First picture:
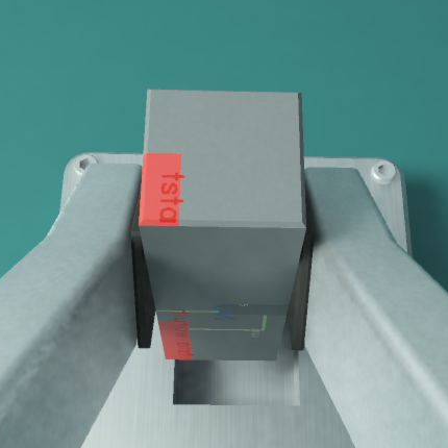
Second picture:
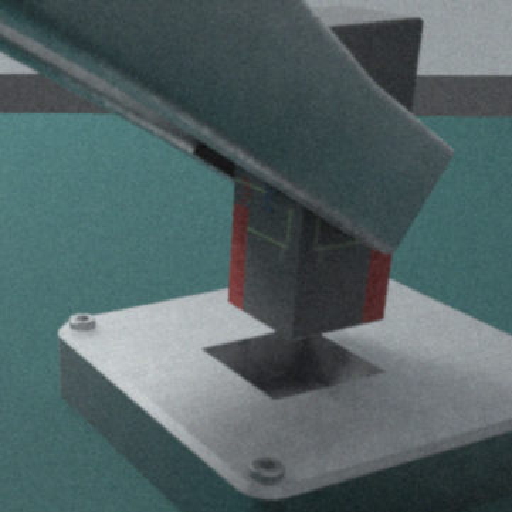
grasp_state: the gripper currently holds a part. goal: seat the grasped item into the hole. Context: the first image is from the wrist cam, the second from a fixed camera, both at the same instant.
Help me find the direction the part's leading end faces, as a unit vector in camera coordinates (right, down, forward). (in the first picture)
[-0.03, 0.38, 0.92]
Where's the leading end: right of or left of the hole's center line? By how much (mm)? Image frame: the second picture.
right, 1.6 mm
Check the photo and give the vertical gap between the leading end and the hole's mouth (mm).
8.1 mm
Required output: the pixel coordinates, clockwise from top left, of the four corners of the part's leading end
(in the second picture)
(231, 304), (314, 287), (378, 320), (291, 341)
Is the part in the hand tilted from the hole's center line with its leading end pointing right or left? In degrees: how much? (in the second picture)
0°
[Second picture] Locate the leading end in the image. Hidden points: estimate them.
(303, 312)
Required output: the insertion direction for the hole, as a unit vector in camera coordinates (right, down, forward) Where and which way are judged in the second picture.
[0.02, 0.88, 0.48]
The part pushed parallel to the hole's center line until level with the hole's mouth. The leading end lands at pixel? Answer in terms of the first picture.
(221, 324)
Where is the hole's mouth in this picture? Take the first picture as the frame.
(236, 345)
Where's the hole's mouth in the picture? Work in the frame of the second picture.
(291, 360)
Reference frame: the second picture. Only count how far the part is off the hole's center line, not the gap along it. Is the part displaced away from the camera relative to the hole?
Yes
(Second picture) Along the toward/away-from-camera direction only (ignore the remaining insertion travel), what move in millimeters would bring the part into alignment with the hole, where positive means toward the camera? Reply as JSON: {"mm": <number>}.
{"mm": 5.5}
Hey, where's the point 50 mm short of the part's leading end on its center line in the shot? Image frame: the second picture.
(328, 49)
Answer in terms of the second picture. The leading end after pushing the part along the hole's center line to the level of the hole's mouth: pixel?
(300, 349)
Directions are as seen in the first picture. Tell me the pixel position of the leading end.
(221, 310)
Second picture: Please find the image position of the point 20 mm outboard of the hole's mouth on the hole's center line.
(299, 264)
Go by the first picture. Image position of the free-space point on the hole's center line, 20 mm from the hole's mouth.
(239, 309)
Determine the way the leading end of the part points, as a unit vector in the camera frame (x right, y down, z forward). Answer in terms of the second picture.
[0.02, 0.88, 0.48]
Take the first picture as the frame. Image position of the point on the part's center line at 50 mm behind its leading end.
(223, 176)
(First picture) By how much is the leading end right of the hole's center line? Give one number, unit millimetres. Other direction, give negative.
-3.4
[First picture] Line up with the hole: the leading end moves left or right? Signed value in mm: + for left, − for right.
-3.4
